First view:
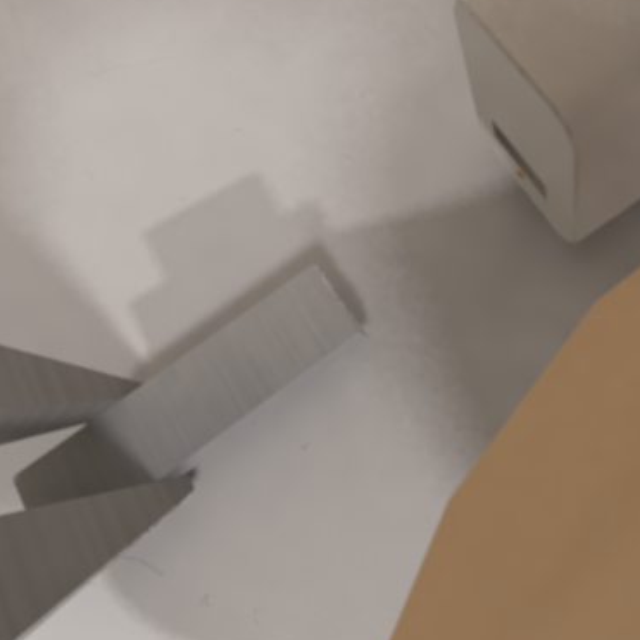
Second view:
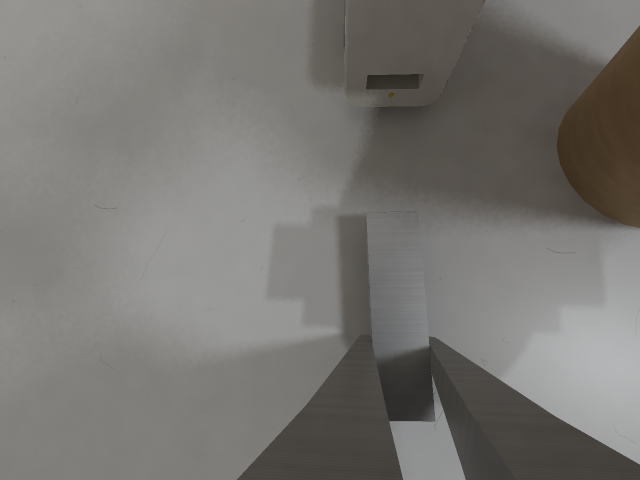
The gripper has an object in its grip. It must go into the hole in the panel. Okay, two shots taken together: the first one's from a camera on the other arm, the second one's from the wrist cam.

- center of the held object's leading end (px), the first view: [341, 300]
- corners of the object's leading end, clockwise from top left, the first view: [314, 263], [323, 271], [368, 337], [360, 330]
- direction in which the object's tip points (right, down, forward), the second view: [-0.02, -0.98, 0.20]
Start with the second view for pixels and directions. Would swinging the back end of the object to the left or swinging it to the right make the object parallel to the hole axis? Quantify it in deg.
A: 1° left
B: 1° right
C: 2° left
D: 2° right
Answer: C
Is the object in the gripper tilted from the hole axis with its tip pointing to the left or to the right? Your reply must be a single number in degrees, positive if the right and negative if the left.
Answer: -2
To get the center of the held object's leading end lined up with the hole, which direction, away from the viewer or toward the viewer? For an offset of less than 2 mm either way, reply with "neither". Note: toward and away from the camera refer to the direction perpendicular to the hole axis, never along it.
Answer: toward
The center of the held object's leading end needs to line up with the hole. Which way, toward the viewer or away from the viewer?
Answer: toward
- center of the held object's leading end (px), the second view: [390, 213]
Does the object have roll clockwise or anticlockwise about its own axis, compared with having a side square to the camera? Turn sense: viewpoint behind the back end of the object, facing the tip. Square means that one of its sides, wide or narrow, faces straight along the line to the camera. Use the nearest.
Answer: clockwise
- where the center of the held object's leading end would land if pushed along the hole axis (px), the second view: [388, 102]
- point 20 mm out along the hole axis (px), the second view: [395, 136]
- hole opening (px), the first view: [519, 159]
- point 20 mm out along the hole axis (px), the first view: [430, 217]
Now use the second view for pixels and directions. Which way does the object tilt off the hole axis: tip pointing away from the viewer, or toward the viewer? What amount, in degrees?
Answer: 2° toward
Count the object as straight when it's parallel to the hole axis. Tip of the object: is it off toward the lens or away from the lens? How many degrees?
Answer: Toward the lens, 2°
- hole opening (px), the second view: [393, 82]
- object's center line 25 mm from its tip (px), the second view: [395, 289]
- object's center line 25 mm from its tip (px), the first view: [227, 382]
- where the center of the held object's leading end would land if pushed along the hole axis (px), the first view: [521, 181]
